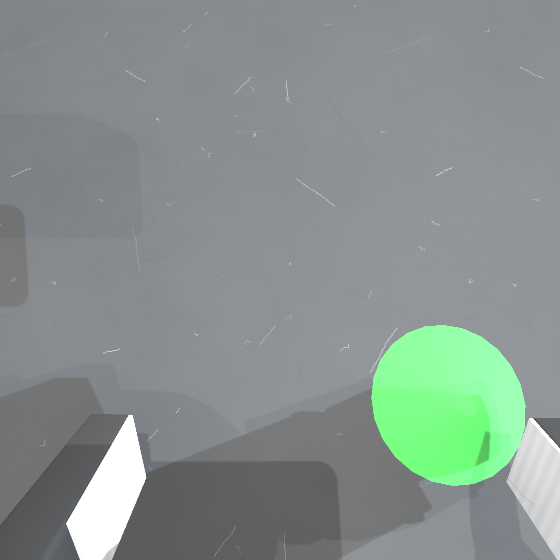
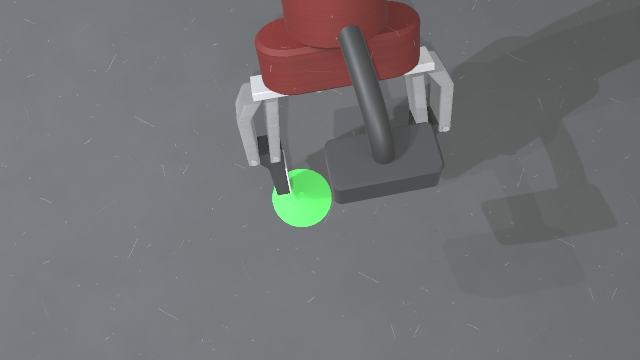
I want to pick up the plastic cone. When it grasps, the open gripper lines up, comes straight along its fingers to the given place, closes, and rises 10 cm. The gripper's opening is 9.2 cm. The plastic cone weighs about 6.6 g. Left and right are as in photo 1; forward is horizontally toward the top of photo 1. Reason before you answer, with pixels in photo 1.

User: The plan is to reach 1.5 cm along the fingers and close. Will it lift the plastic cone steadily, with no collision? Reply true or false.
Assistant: Open fingertips: (161, 403) and (482, 406)
Their height above the table: 0.6 cm
Way in: a finger hits the plastic cone at (486, 450).
Answer: false
